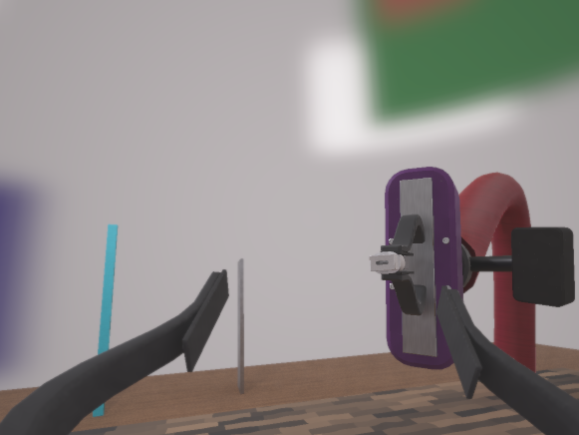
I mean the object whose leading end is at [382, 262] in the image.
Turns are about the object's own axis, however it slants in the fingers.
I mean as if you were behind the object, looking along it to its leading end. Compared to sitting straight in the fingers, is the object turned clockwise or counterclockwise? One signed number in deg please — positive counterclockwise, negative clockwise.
-5

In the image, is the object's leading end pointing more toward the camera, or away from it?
Toward
